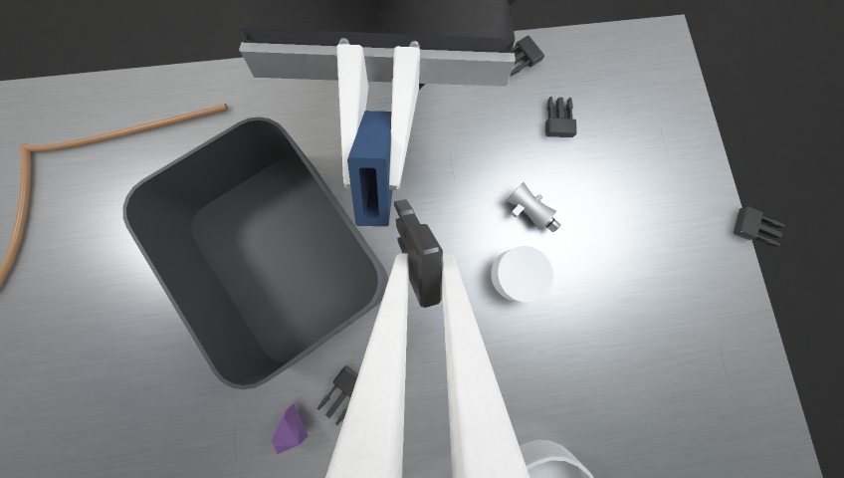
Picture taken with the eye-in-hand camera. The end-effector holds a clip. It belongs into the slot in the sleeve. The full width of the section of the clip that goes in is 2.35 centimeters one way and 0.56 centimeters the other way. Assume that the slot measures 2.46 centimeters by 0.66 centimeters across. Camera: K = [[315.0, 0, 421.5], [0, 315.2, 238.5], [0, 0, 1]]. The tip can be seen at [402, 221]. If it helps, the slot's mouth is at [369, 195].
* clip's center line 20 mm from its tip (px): [415, 249]
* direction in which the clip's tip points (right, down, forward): [-0.31, -0.58, 0.75]
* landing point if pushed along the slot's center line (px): [402, 219]
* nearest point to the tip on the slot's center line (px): [369, 196]
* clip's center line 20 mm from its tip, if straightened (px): [400, 253]
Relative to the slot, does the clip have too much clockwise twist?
No.
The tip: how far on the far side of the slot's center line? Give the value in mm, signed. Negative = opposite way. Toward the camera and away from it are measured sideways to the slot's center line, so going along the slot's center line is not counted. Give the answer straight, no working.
10.2
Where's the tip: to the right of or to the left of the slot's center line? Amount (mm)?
14.7 mm right
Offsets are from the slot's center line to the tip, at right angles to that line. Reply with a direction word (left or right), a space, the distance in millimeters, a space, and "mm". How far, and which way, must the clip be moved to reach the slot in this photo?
left 14.7 mm
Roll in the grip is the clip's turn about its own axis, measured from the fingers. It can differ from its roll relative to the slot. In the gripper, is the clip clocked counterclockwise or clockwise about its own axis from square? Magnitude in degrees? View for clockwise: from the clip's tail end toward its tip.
1° counterclockwise
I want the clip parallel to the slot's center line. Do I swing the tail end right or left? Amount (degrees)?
17° left
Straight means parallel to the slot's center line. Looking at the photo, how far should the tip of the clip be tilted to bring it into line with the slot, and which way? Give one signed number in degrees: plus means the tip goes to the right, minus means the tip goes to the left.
17°
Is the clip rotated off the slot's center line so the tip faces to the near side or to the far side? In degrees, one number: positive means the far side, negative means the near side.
6
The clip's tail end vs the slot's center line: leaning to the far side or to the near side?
near side
